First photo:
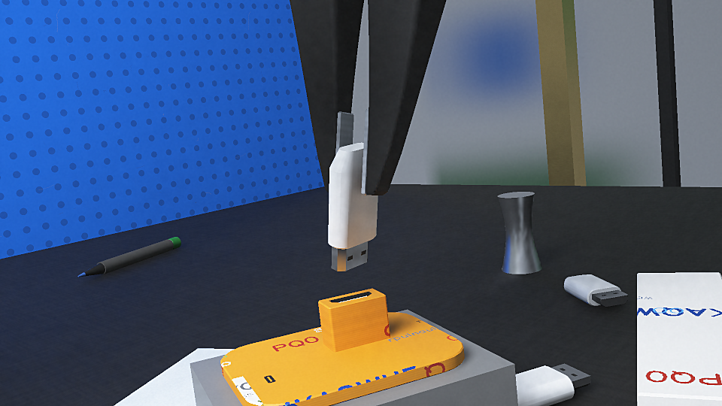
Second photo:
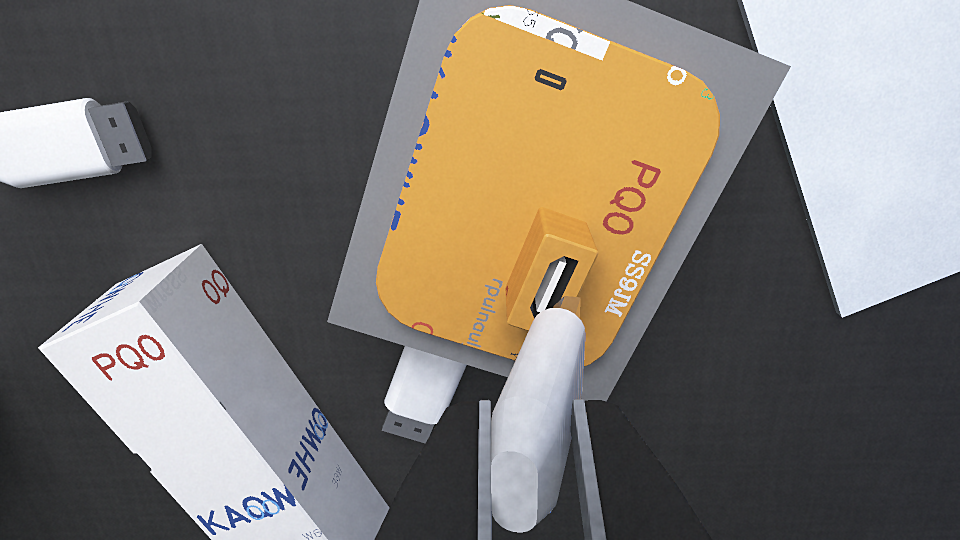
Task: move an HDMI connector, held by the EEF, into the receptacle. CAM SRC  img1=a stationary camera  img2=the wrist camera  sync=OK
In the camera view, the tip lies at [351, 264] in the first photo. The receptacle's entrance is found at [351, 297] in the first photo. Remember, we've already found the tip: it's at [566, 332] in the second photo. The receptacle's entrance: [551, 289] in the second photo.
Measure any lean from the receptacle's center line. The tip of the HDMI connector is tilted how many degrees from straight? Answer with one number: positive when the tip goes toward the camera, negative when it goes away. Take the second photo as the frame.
-6.3°

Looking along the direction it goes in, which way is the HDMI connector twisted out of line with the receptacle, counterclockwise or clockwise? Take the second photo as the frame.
It's twisted 21.0° counterclockwise out of line.

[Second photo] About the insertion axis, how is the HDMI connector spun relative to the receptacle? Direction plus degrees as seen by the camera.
CCW 21.0°

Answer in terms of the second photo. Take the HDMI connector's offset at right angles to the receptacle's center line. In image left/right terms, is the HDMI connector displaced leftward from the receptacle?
No

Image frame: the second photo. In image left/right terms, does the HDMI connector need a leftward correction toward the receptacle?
Yes

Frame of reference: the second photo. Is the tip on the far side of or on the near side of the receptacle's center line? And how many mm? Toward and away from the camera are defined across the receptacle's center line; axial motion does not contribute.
far side, 3.5 mm

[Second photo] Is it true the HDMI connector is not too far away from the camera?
No
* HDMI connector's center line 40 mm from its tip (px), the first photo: [355, 148]
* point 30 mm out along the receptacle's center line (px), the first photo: [341, 207]
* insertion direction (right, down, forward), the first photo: [0.11, 0.98, 0.14]
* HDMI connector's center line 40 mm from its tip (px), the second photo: [514, 490]
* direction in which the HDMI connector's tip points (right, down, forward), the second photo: [0.27, -0.37, 0.89]
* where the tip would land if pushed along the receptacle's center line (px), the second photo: [560, 304]
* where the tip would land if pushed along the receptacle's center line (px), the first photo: [355, 294]

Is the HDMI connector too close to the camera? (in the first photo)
No.
